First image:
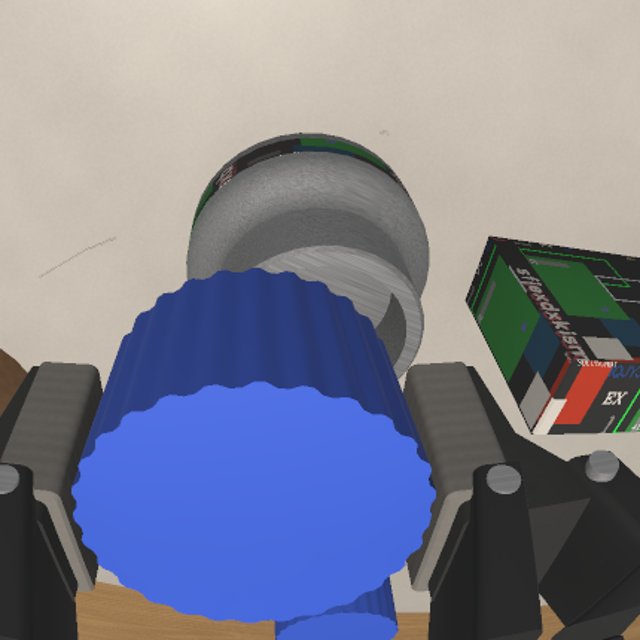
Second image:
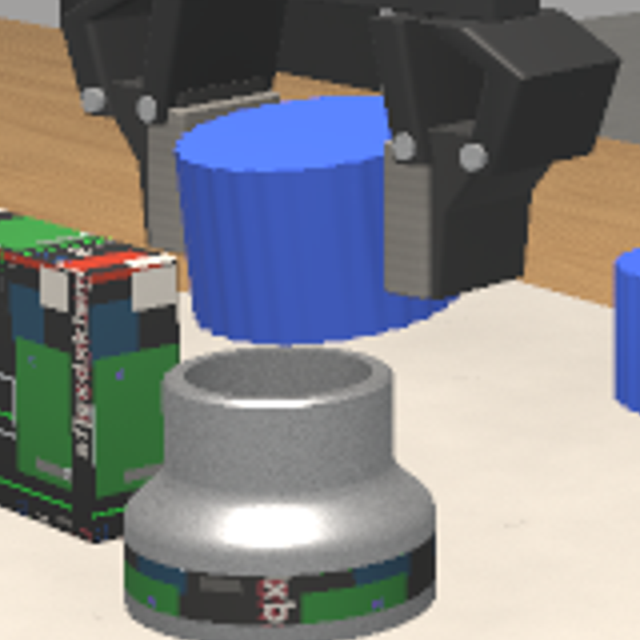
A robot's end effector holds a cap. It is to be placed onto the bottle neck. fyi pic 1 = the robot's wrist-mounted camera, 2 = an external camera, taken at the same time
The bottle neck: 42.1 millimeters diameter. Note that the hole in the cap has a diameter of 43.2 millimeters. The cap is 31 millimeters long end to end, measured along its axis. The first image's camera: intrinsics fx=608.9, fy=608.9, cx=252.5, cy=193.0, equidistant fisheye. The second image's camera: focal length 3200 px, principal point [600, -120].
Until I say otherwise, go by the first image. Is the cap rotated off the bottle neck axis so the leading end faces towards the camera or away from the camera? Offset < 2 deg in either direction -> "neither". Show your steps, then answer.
If it were straight, the cap would be seen about 43° from end-on
It's seen about 36° from end-on
Its tail end leans 43 - 36 = 7° towards the camera, so its leading end points away from the camera
Final answer: Away
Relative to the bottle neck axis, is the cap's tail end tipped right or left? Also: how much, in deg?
Right, 1 deg
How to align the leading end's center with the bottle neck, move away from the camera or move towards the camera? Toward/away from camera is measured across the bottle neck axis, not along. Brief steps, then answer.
The first image: leading end at [252, 394], bottle neck at [320, 341]
The second image: leading end at [328, 299], bottle neck at [278, 372]
Let g be the gap along the axis, d the offset away from the first image's camera, and s the offset to the right in the first image
s ≈ -13.1 mm
In the first image it looks 7.5 mm out along the axis: 0.62 g + 0.78 d + 0.07 s = 7.5
In the second image it looks 12.7 mm out along the axis: 0.97 g + 0.19 d + 0.16 s = 12.7
Solving: g = 15.6 mm, d = -1.6 mm
Final answer: Away
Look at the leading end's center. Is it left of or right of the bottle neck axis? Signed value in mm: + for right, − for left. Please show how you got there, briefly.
Leading end at [252, 394], bottle neck at [320, 341]
Gap along the axis ≈ 15.6 mm
Pushed straight on, it lands at [252, 340]
Its miss has a component of 67.6 px left
Scale that way ≈ 5.15 px/mm
Offset = 67.6 / 5.15 = 13.1 mm
Final answer: -13.1
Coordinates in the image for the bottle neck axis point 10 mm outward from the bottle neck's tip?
[325, 374]
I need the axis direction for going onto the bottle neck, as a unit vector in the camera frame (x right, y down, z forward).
[0.00, -0.41, 0.91]
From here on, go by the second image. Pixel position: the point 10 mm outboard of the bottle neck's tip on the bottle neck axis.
[277, 318]
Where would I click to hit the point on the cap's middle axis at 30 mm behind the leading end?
[311, 138]
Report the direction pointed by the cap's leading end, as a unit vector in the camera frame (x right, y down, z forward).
[0.09, 0.98, 0.19]
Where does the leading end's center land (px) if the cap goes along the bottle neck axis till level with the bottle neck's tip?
[329, 384]
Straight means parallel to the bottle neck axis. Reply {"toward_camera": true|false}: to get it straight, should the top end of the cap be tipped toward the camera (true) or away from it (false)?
{"toward_camera": false}
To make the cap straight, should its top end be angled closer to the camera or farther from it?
It should be angled farther from the camera.
